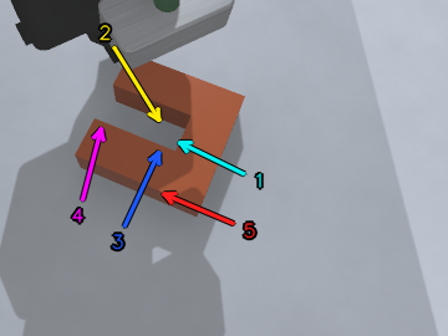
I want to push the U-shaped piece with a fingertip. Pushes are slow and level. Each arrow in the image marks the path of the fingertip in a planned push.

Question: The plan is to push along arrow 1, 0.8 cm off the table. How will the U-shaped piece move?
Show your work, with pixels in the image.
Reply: The push goes from (243, 173) to (180, 142).
In the image, it goes mostly left.
The center of mass is at (167, 134).
The push's line passes through the center of mass.
Pushing left, through the center of mass, slides it with almost no turn.
Answer: It slides along with almost no turn.
